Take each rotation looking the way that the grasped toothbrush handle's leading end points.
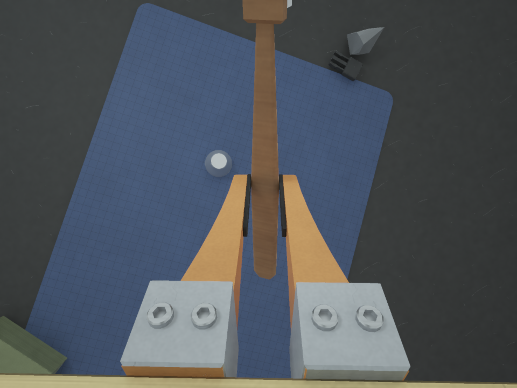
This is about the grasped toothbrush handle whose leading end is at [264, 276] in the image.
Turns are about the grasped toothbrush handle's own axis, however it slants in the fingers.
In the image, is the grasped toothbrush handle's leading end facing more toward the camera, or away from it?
away
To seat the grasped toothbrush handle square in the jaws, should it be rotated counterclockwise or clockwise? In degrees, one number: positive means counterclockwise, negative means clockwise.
18
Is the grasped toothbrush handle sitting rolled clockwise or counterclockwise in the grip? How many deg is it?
18° clockwise
